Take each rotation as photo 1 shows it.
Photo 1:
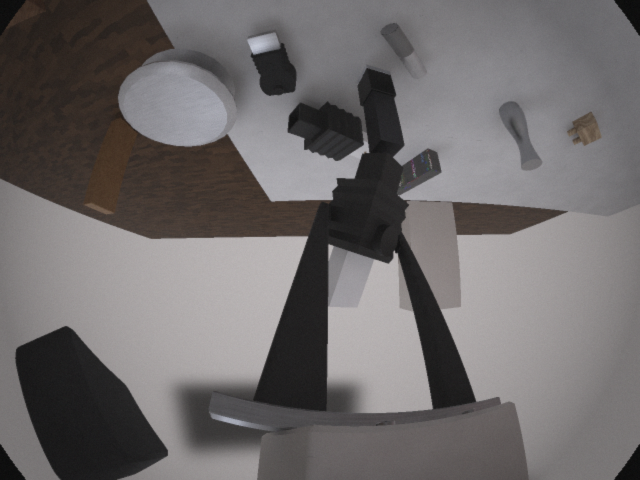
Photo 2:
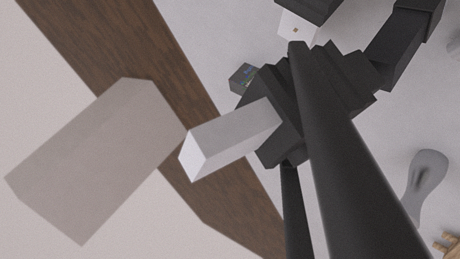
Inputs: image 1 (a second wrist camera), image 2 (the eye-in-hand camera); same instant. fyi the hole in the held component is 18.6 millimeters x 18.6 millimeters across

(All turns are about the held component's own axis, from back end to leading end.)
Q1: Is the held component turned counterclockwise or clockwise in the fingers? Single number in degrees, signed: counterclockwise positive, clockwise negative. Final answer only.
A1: -30
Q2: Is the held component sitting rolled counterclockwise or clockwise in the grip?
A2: Clockwise
